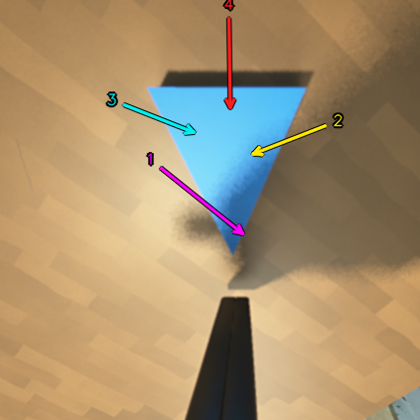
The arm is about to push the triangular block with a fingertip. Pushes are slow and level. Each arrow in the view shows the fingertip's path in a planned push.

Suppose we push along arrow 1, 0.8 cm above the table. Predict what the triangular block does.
It slides, and turns counterclockwise by about 15° (seen from above).
